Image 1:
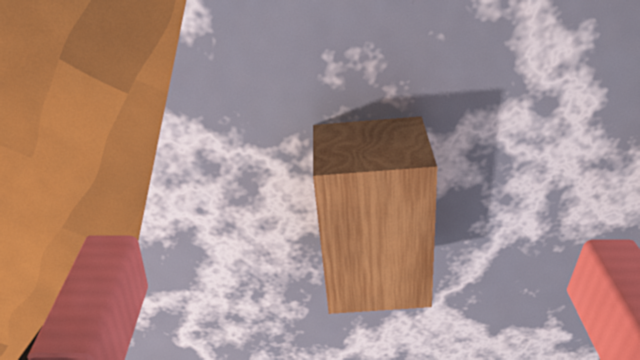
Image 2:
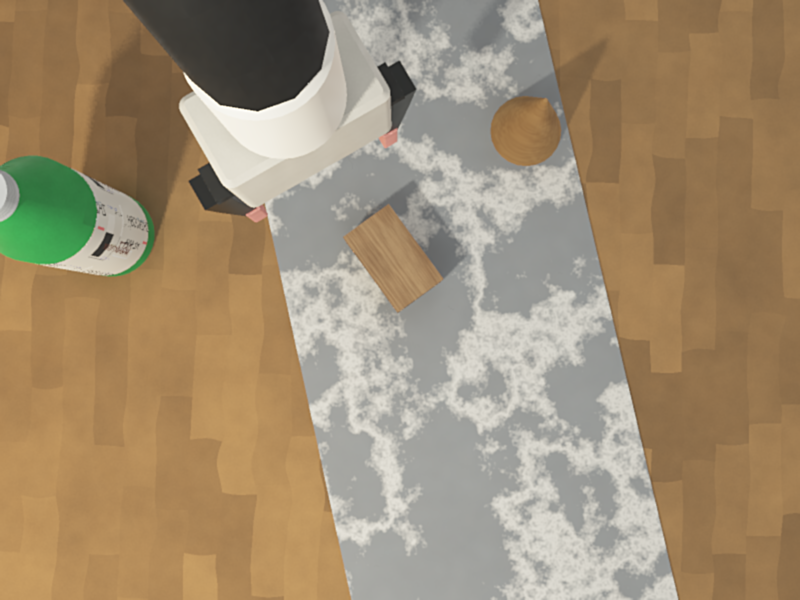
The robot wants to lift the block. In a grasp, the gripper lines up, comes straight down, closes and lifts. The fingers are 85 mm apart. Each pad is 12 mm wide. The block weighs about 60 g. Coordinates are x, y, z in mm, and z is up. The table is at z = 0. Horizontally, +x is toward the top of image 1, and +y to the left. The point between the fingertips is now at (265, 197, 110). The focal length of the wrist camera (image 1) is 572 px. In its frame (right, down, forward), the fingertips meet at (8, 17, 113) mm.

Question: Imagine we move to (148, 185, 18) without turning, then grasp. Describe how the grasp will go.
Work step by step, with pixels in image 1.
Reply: Open fingertips: (268, 309) and (458, 310)
Their height above the table: 18 mm
Way in: clear.
Between the pads: nothing. They close 11 mm to the side of it.
Answer: The fingers miss it, and close on air.
